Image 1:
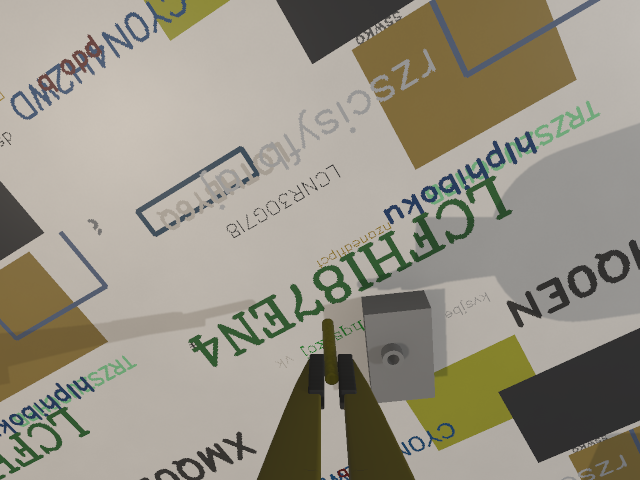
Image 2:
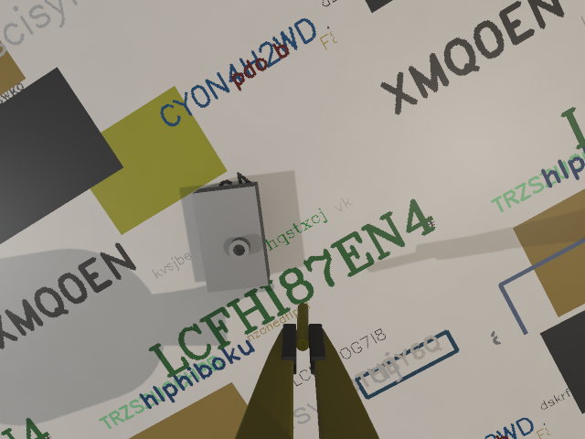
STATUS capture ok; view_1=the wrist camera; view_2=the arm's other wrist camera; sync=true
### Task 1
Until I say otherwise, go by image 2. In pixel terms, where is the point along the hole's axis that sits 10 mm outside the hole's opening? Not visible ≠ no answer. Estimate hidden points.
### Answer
(236, 255)
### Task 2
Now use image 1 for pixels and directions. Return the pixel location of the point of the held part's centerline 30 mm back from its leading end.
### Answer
(330, 364)
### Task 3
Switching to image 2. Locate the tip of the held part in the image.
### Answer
(302, 307)
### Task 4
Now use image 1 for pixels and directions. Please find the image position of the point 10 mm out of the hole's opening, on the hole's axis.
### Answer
(396, 373)
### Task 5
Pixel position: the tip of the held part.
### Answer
(327, 322)
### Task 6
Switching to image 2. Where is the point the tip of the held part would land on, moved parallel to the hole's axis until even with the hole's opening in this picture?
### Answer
(302, 300)
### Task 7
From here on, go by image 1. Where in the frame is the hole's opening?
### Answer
(393, 359)
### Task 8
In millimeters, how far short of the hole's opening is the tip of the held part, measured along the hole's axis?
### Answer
9.3 mm
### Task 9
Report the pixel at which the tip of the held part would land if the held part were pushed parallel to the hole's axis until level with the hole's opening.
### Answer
(327, 311)
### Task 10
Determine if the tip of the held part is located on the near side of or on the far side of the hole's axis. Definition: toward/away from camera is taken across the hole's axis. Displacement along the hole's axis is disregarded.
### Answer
near side
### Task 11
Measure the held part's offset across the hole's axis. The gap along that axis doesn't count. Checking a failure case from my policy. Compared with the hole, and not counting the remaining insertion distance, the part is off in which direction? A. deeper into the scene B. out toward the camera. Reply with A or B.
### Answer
B
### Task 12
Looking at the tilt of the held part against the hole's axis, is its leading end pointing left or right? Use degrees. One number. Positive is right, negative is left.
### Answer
-1
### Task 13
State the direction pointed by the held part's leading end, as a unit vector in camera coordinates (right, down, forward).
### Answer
[-0.03, -0.37, 0.93]
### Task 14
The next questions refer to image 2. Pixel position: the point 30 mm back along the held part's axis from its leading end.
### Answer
(302, 335)
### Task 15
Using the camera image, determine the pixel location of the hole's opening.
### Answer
(238, 250)
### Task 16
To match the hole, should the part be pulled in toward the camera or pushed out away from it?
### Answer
Pulled in
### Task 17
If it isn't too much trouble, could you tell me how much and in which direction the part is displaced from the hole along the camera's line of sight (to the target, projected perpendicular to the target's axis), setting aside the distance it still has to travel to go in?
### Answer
20.4 mm away from the camera
